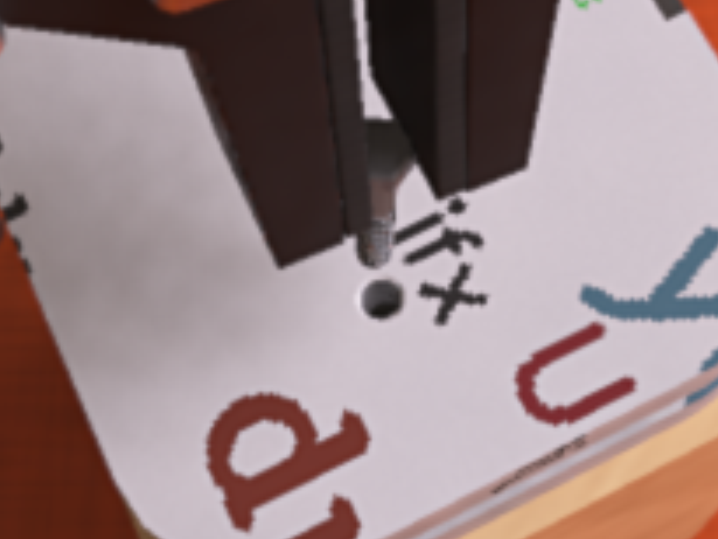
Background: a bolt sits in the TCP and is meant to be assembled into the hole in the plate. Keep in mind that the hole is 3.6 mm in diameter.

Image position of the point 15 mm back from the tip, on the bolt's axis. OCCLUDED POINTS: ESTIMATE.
(377, 179)
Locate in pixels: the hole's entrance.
(380, 298)
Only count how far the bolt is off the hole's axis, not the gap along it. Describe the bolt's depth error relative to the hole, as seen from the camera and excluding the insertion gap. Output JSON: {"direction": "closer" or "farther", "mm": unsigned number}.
{"direction": "farther", "mm": 1.2}
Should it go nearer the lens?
Yes
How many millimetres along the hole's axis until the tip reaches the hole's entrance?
9.0 mm
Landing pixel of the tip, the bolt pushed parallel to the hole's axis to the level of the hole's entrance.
(382, 284)
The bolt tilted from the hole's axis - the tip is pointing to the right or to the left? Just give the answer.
left
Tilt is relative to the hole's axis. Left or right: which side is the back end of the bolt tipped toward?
Right
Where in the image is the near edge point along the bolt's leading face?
(378, 269)
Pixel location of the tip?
(374, 252)
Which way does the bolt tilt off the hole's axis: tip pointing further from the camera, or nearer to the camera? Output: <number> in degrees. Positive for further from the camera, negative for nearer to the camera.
-1
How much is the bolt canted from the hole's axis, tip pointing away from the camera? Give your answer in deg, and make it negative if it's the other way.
-1
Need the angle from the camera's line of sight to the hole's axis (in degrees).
17
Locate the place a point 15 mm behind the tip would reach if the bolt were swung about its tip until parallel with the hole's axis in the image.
(358, 189)
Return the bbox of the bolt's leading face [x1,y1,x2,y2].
[355, 235, 392, 270]
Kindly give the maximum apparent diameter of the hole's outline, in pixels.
42
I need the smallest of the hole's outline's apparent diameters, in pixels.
40
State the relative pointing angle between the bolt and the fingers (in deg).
8
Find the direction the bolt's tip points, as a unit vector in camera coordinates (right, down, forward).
[-0.06, 0.43, 0.90]
